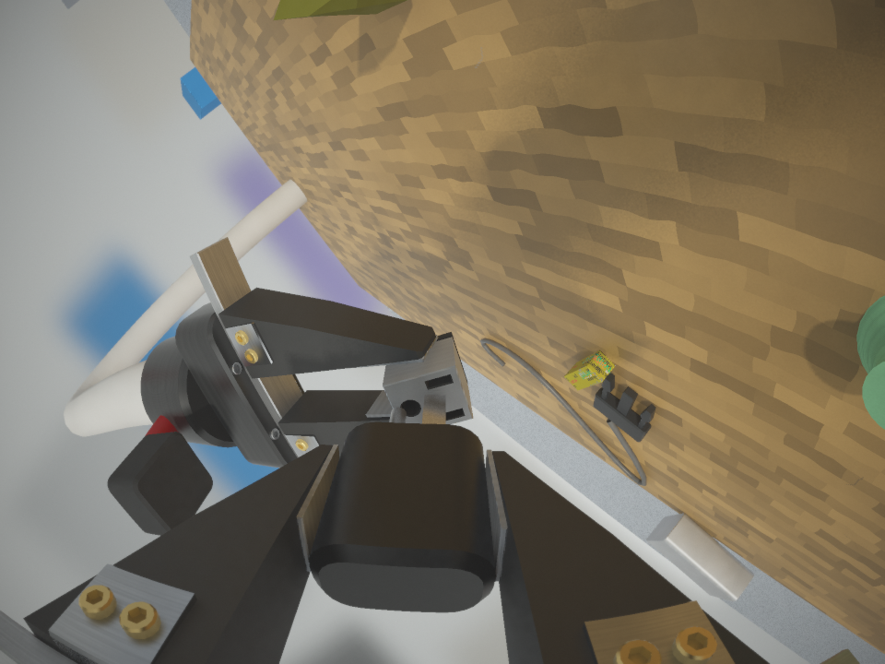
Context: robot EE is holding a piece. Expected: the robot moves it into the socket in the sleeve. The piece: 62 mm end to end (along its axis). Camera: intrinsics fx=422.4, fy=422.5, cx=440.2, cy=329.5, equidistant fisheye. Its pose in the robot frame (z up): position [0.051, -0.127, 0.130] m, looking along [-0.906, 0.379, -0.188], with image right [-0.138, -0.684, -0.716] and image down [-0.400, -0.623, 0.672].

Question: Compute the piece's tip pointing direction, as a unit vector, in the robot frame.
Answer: [-0.67, 0.59, -0.45]
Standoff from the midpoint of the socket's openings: 0.5 mm
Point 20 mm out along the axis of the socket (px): (429, 446)
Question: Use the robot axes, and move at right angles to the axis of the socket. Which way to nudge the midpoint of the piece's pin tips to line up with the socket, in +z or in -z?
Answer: -z
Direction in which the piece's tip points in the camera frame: [0.01, -0.40, 0.92]
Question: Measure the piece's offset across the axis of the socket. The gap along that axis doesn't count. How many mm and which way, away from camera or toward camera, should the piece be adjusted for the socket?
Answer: 3.3 mm toward the camera.
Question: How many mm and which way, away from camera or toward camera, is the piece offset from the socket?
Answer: 3.3 mm away from the camera.
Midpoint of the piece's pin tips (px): (418, 413)
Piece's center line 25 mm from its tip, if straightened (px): (416, 470)
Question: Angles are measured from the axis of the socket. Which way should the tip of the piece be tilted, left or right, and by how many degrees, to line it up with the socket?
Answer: Left, 2.5 degrees
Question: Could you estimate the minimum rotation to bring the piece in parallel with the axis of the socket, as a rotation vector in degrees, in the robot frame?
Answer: [2, 0, -2]
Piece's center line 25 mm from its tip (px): (412, 468)
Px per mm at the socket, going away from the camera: 2.7
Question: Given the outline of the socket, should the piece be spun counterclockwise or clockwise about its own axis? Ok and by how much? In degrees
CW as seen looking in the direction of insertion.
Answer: Counterclockwise, 18.1°
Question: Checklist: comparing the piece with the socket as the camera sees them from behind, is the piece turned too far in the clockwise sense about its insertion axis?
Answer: Yes
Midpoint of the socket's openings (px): (429, 403)
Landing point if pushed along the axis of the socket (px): (418, 412)
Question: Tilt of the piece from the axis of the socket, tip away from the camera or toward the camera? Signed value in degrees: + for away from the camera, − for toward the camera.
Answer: 1.2
